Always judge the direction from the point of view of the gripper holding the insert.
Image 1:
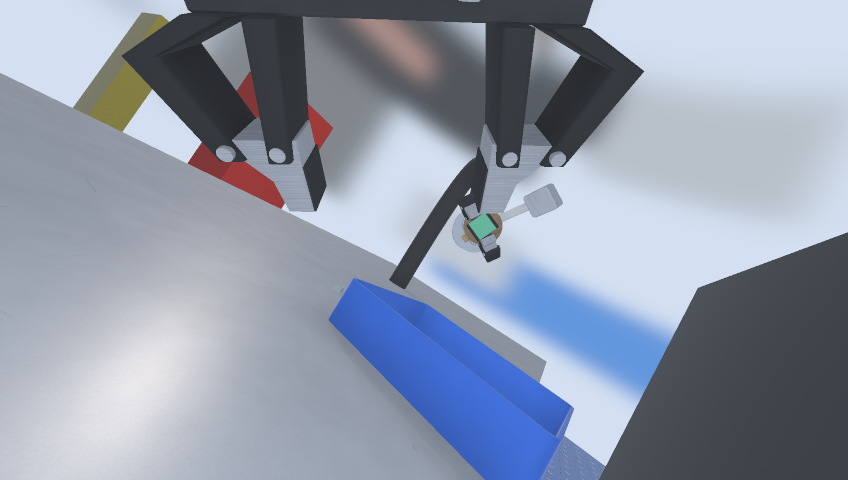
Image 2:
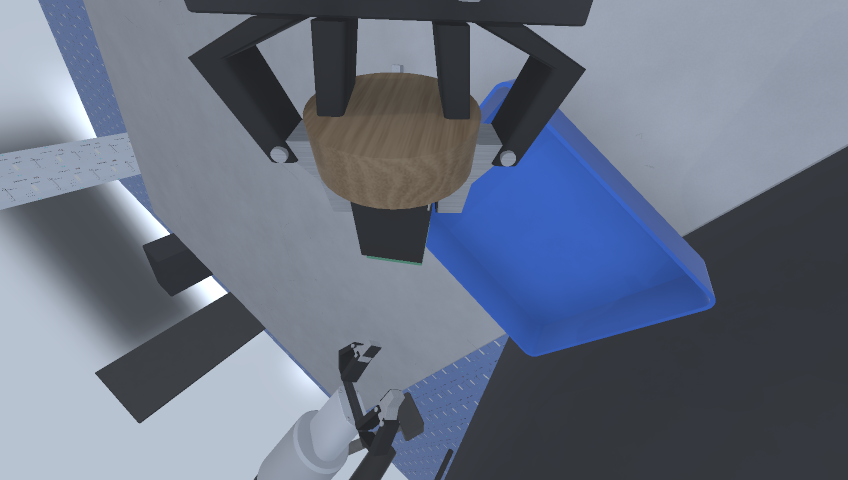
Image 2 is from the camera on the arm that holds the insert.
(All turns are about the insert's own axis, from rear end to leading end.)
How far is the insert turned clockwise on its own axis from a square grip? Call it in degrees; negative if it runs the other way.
10
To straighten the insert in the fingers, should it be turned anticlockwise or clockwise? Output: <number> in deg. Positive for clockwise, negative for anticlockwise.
-10
